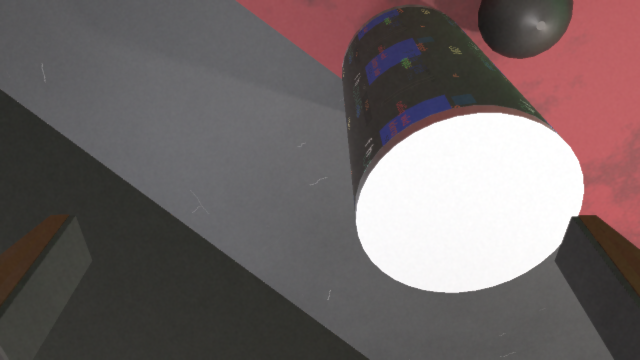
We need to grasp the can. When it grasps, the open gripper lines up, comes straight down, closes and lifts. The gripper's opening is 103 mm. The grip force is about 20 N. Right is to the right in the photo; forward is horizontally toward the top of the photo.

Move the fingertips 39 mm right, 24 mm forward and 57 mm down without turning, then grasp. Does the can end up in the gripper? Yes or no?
No
